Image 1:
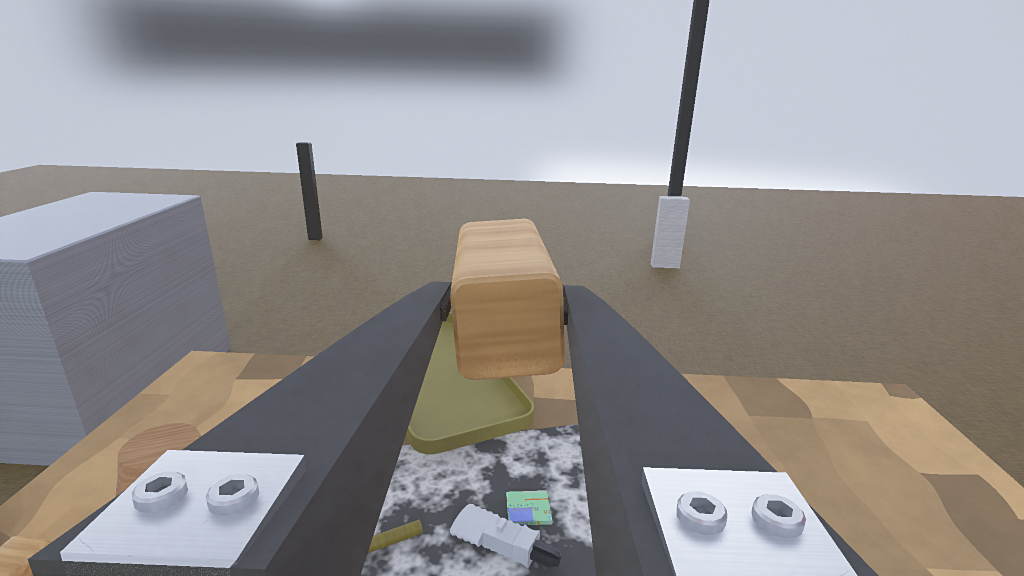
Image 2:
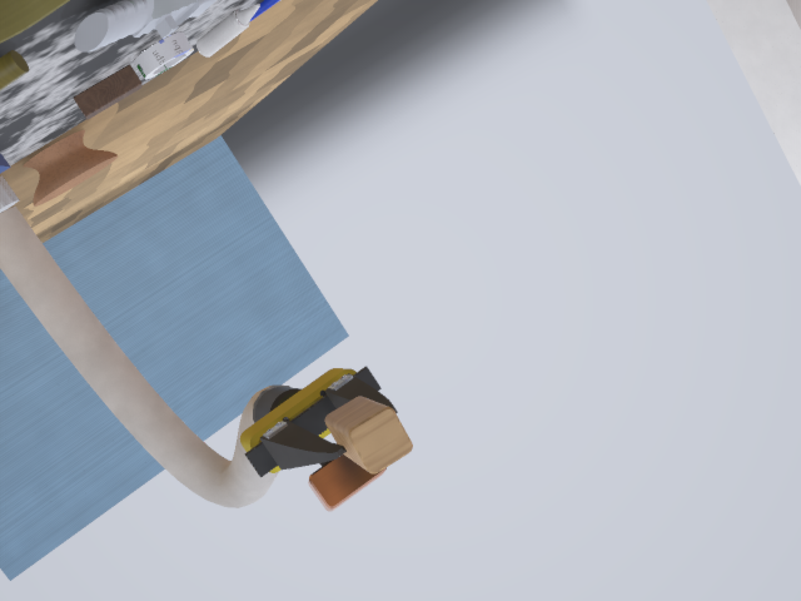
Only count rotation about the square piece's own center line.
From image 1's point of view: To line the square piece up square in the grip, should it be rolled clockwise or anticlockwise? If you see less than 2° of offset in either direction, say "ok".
Clockwise
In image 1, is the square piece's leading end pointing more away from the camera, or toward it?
Away
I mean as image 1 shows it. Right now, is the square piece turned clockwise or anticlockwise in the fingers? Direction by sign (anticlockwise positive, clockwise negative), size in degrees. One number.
4
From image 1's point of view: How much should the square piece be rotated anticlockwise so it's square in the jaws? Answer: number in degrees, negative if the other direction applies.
-4
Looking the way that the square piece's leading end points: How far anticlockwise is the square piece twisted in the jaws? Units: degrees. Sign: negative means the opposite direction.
4
